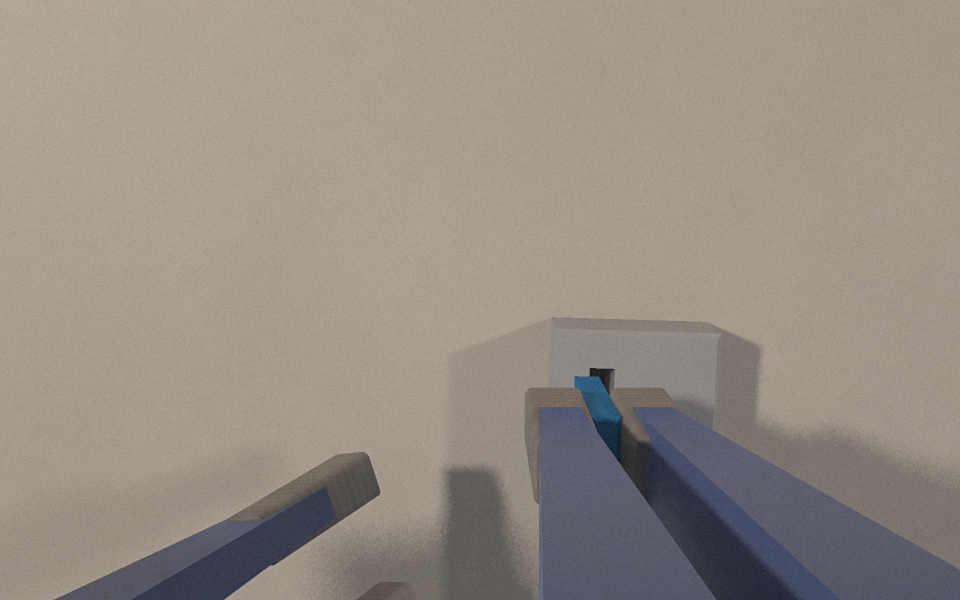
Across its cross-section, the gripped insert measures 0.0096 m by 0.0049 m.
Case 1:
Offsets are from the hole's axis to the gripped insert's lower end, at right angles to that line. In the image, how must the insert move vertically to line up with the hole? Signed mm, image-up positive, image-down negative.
-5.2 mm
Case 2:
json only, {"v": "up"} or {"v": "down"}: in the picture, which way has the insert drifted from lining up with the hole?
{"v": "up"}
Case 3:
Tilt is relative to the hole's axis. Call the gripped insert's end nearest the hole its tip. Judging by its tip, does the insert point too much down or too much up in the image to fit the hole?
down
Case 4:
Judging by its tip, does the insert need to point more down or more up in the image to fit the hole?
up
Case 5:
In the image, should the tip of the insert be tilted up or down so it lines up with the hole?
up
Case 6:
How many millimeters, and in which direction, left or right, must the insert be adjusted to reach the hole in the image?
6.6 mm, right
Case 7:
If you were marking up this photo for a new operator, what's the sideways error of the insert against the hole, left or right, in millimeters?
Left, 6.6 mm
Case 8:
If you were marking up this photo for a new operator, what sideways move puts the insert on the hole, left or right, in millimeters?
Right, 6.6 mm
